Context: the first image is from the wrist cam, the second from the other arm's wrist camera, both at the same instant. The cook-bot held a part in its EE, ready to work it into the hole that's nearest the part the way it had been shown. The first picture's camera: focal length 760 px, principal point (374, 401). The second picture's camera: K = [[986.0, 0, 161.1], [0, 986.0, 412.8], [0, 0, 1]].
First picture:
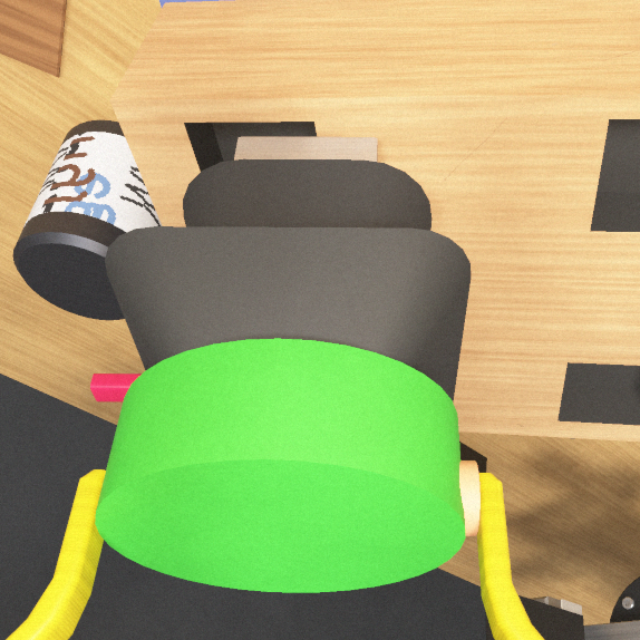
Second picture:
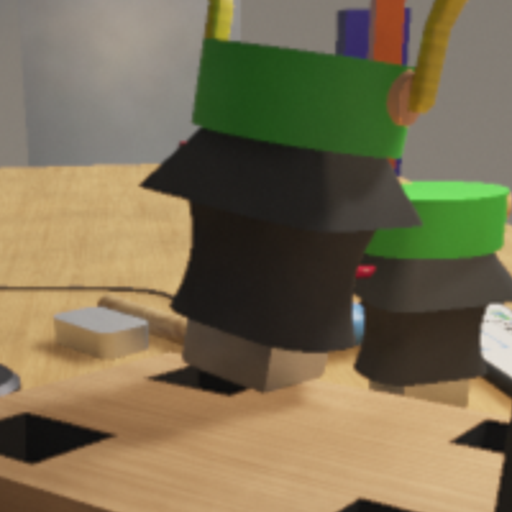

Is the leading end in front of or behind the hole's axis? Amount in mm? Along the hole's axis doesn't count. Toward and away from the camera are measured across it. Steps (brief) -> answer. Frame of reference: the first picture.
The first picture: leading end at (312, 189), hole at (262, 177)
The second picture: leading end at (252, 370), hole at (213, 378)
Let g be the gap along the axis, d the offset away from the first picture's camera, and s the offset to the right in the first picture
s ≈ 10.9 mm
In the first picture it looks -1.5 mm out along the axis: 0.66 g + 0.75 d - 0.04 s = -1.5
In the second picture it looks 2.6 mm out along the axis: 0.97 g - 0.13 d - 0.19 s = 2.6
Solving: g = 4.1 mm, d = -5.1 mm
Answer: In front, 5.1 mm

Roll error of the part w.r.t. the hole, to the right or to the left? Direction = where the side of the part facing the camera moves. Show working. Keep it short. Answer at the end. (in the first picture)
Across its leading end, its midline runs from (251, 189) to (373, 190)
Matched to the hole, that would run from (252, 194) to (373, 185)
So it's rolled about 6° to the right
Answer: Right

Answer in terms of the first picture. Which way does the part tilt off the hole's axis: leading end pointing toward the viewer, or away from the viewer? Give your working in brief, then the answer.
If it were straight, the part would be seen about 41° from end-on
It's seen about 39° from end-on
Its rear end leans 41 - 39 = 2° toward the viewer, so its leading end points away from the viewer
Answer: Away
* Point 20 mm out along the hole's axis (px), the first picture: (241, 240)
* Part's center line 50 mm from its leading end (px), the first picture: (296, 375)
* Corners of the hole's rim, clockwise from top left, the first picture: (183, 122), (314, 121), (333, 227), (218, 225)
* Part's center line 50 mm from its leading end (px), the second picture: (285, 182)
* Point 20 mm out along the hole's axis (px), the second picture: (217, 306)
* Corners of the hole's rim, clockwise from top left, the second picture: (142, 378), (199, 362), (282, 378), (229, 396)
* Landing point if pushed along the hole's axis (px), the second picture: (251, 385)
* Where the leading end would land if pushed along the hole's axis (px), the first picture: (316, 177)
